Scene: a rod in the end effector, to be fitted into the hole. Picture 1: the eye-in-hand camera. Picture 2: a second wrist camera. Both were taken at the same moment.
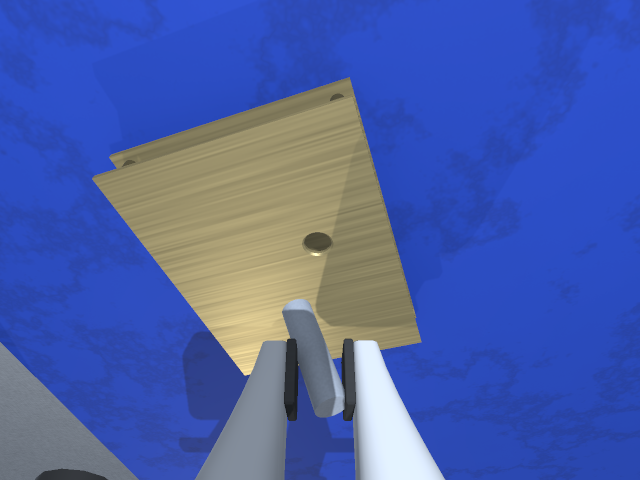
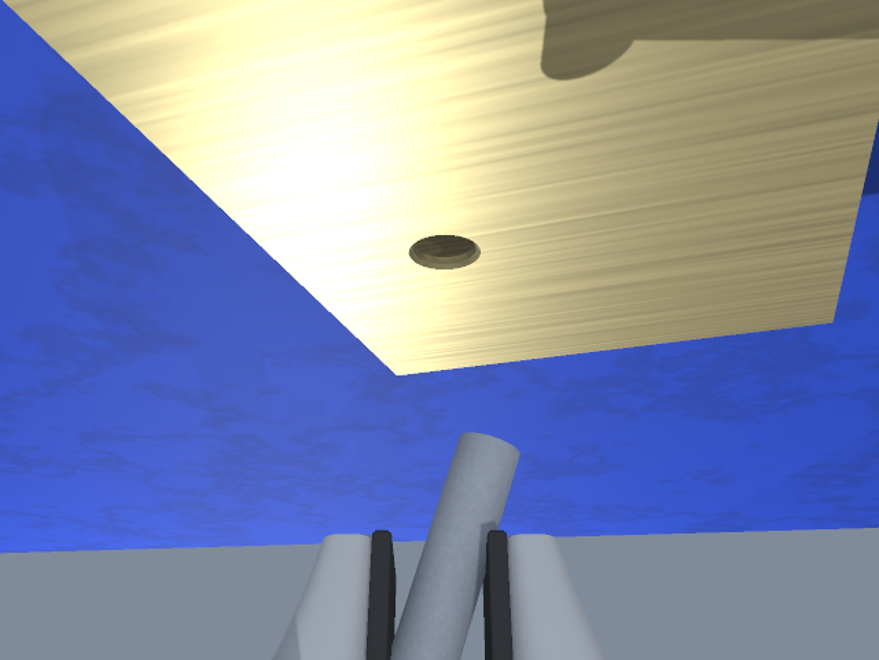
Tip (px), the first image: [296, 309]
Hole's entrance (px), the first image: [317, 244]
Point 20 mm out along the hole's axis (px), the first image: [317, 284]
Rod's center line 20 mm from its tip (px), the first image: [316, 363]
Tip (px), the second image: [489, 445]
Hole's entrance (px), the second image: [444, 252]
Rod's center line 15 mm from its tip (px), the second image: [458, 546]
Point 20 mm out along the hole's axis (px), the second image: [445, 372]
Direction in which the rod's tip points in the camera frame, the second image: [0.31, -0.87, 0.39]
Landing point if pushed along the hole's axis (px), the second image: [484, 253]
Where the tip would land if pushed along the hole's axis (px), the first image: [300, 243]
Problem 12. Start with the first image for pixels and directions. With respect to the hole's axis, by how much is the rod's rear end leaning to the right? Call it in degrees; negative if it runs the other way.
18
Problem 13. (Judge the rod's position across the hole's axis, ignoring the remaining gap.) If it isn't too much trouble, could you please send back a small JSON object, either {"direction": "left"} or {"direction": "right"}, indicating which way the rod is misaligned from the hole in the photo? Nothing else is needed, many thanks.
{"direction": "left"}
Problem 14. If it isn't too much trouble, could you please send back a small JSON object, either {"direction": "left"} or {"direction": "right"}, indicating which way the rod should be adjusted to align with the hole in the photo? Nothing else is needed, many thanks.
{"direction": "right"}
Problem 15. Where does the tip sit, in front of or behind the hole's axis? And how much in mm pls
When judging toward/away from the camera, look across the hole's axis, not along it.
0.0 mm
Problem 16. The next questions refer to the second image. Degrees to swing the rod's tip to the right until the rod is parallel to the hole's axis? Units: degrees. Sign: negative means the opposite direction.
-18
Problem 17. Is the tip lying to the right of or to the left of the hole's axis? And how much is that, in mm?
6.2 mm right
